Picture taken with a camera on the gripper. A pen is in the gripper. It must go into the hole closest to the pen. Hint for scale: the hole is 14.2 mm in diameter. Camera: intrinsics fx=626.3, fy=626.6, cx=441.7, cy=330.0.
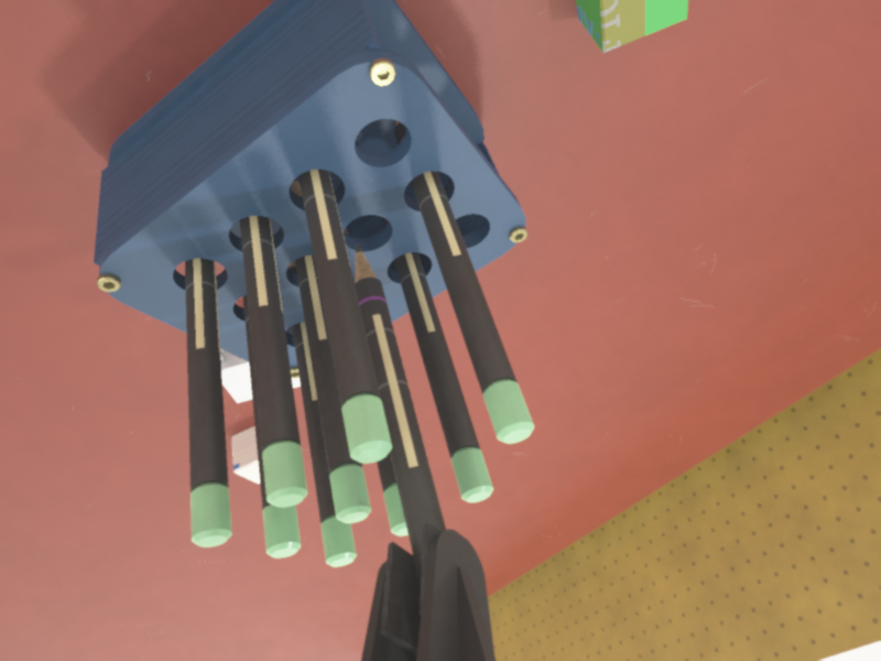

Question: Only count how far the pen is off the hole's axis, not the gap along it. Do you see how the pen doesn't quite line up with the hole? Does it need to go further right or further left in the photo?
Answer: It needs to go further right.

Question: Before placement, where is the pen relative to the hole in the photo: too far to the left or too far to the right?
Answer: It's too far to the left.

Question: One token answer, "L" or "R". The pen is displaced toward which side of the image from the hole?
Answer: L

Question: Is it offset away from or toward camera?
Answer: Away

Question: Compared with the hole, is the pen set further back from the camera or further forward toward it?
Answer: Further back

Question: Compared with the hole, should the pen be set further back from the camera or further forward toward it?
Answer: Further forward
